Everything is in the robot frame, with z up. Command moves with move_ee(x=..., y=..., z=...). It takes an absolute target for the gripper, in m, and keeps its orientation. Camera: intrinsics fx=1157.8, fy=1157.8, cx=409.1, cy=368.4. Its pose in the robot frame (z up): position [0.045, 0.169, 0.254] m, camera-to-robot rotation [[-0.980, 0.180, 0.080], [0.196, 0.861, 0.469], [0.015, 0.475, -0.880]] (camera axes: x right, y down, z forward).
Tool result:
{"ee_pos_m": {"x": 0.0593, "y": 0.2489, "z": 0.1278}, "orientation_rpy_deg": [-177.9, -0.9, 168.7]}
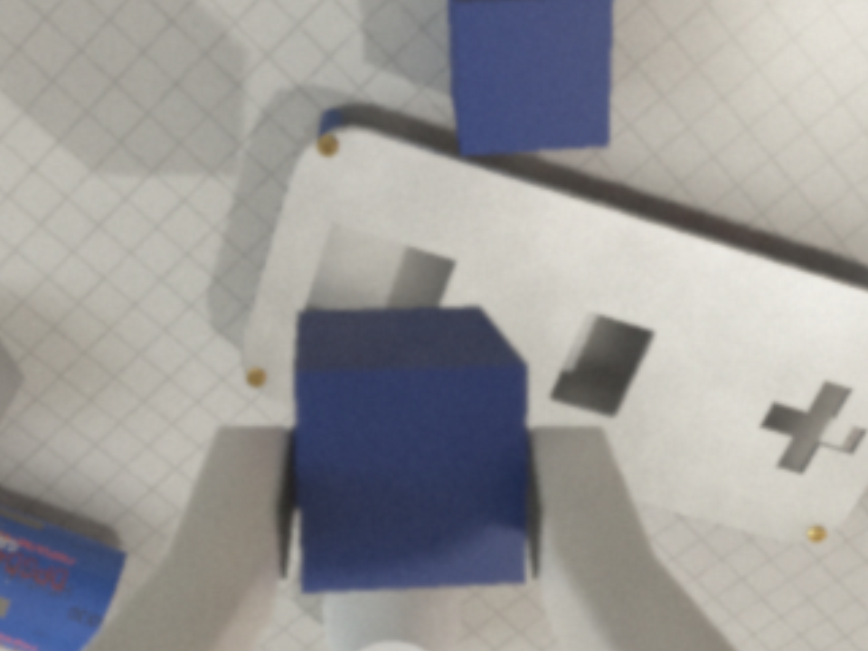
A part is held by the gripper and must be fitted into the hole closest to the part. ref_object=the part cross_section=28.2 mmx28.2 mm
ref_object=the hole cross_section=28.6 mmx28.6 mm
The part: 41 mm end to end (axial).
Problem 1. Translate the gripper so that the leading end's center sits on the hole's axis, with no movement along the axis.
move_ee(x=0.0663, y=0.2662, z=0.1278)
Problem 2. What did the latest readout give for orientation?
[-177.9, -0.9, 168.7]
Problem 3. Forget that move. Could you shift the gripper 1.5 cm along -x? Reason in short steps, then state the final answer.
Now at {"x": 0.0593, "y": 0.2489, "z": 0.1278}
Move by {"x": -0.0150, "y": 0.0000, "z": 0.0000}
x: 0.0593 - 0.0150 = 0.0443
y: 0.2489 + 0.0000 = 0.2489
z: 0.1278 + 0.0000 = 0.1278
Answer: move_ee(x=0.0443, y=0.2489, z=0.1278)
